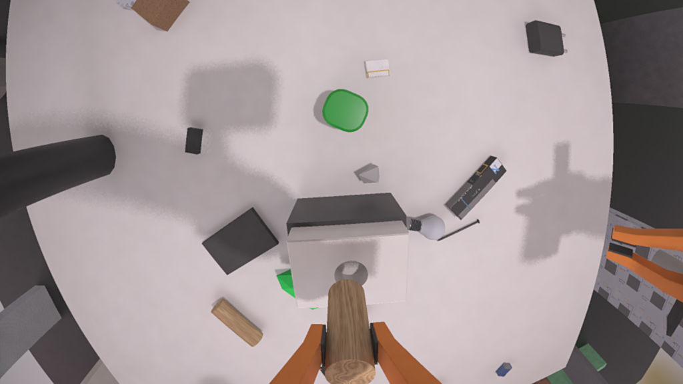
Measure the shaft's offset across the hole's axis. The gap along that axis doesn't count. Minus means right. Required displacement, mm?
-4 mm
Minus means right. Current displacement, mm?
4 mm
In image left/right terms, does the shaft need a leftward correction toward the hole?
No
